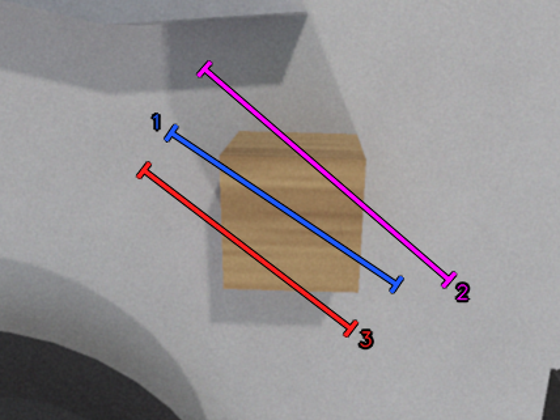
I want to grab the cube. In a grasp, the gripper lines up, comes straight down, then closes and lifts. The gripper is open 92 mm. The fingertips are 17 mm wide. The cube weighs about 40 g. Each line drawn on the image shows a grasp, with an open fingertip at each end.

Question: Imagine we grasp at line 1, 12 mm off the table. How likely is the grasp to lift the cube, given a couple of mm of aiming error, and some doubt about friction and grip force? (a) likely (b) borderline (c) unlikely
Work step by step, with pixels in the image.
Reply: Open fingertips: (171, 132) and (396, 284)
Way in: clear.
The fingers overlap it by 28 mm from their tips.
Width at the pads: 54 mm
Once gripped, the pads press on it about 10° from head-on.
Weight: about 40 g
Center of mass: (294, 206), 6 mm horizontally from the middle of where it's gripped
The pads can hold that.
Answer: a
